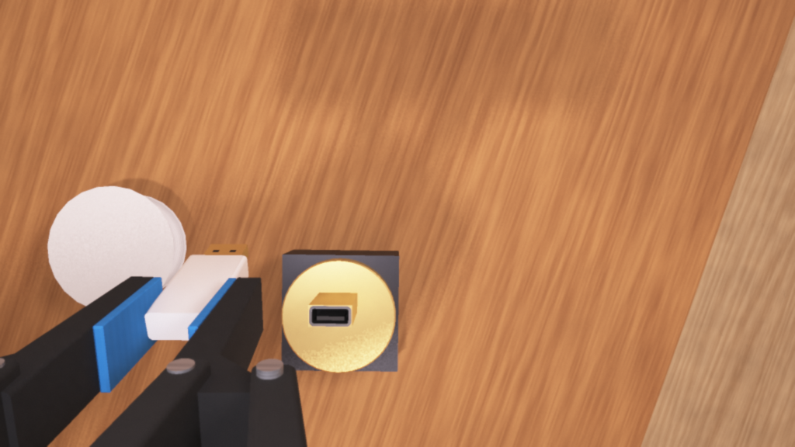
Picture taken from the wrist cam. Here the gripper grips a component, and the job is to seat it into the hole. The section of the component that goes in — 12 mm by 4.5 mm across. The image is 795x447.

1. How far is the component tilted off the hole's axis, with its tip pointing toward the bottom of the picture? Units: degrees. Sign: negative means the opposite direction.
-20

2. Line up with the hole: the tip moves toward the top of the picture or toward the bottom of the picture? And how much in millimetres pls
Down, 23.9 mm

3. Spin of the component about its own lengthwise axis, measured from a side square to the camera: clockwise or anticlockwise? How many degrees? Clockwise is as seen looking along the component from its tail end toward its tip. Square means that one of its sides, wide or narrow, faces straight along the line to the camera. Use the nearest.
Anticlockwise, 34°

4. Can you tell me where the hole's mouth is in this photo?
(330, 316)

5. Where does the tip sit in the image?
(229, 250)

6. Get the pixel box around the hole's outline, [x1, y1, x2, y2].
[311, 308, 348, 323]

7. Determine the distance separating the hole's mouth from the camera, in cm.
19.6 cm

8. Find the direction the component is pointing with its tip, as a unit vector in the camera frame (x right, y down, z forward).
[-0.02, -0.37, 0.93]

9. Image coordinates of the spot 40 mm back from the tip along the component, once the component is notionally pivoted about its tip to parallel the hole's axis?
(183, 262)

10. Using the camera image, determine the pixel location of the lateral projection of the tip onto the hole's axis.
(326, 322)

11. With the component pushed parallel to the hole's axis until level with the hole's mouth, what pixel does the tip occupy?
(238, 247)
